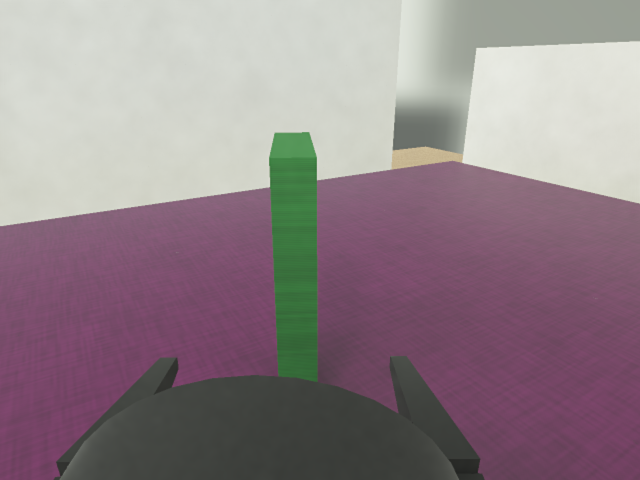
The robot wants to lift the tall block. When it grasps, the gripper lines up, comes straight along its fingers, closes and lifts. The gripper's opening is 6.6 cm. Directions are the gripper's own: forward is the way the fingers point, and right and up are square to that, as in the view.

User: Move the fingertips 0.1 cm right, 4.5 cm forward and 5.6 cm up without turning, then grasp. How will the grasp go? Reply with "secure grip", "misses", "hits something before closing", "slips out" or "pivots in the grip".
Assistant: secure grip

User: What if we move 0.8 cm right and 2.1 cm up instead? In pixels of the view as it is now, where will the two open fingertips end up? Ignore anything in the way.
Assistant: (195, 304) and (419, 303)

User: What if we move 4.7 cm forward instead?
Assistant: (211, 289) and (371, 288)

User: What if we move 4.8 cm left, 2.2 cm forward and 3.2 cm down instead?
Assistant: (80, 394) and (252, 393)

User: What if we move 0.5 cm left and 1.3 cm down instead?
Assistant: (168, 395) and (372, 394)

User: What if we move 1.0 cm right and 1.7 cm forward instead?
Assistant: (220, 331) and (409, 330)

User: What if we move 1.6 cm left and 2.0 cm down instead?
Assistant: (136, 413) and (337, 412)

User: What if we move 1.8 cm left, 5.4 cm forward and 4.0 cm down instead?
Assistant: (184, 360) and (327, 359)
